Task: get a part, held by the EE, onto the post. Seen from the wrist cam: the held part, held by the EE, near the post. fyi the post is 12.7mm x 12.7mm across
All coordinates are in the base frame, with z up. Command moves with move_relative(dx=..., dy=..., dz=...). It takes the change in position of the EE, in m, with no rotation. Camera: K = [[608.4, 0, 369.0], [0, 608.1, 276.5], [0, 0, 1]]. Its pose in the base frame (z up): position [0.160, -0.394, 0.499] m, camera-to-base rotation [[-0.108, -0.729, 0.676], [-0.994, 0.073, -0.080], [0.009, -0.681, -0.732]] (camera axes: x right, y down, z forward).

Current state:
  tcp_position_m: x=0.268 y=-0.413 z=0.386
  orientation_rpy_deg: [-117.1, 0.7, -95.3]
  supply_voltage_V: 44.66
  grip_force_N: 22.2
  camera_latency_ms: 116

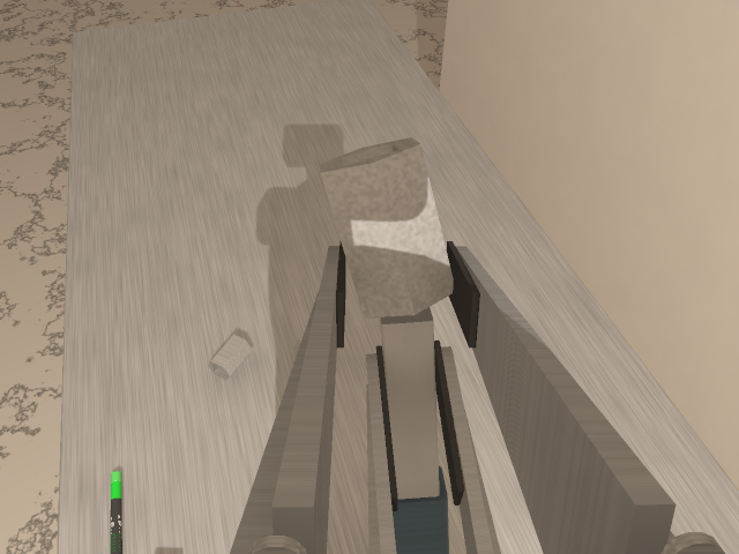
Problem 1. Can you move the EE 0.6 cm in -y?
move_relative(dx=0.000, dy=-0.006, dz=0.000)
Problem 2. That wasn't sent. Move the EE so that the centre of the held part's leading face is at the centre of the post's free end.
move_relative(dx=-0.003, dy=0.000, dz=-0.003)
